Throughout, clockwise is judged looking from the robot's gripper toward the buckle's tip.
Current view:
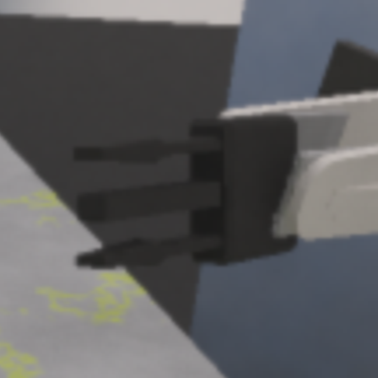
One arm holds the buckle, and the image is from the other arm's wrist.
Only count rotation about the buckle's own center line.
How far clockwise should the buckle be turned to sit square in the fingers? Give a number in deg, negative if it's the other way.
-21.9
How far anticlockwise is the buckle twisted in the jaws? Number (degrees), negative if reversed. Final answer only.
-21.9
